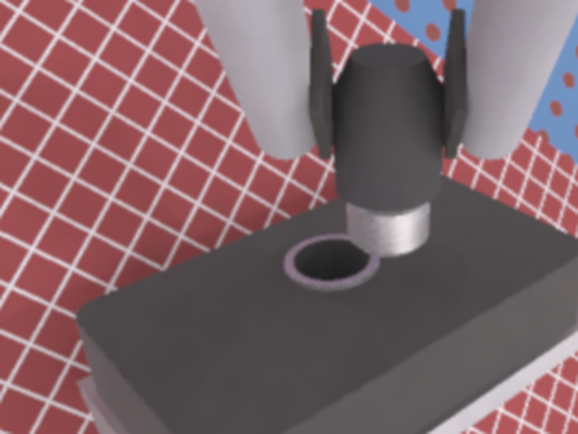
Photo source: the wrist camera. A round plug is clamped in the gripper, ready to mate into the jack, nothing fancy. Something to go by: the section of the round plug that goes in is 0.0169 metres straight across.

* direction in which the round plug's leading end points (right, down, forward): [0.00, 0.84, 0.54]
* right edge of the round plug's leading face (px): [415, 240]
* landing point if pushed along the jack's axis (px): [389, 277]
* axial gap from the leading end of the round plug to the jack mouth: 9 mm

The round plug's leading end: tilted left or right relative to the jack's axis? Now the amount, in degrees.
left, 1°
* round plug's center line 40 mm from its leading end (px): [388, 60]

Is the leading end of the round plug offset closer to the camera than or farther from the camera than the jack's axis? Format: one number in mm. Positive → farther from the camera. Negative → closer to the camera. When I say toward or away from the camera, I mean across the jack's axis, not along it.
-8

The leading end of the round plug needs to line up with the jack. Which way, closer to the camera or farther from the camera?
farther
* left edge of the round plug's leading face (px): [360, 242]
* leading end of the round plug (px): [388, 241]
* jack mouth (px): [331, 259]
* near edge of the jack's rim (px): [331, 281]
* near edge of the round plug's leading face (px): [390, 257]

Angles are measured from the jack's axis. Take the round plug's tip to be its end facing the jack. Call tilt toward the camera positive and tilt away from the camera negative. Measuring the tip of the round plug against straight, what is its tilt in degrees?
-2°

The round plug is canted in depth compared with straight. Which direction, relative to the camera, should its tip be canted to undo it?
Toward the camera
